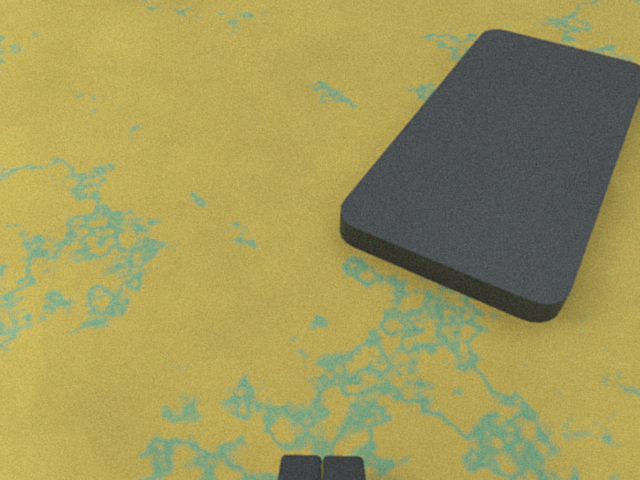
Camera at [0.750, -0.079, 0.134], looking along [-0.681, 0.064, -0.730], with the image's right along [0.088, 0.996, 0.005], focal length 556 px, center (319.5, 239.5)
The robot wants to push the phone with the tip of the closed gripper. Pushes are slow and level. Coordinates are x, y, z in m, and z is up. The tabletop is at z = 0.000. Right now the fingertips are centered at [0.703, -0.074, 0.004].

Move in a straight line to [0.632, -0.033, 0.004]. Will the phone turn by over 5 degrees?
No

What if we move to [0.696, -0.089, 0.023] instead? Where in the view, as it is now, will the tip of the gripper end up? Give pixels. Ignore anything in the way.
[249, 414]
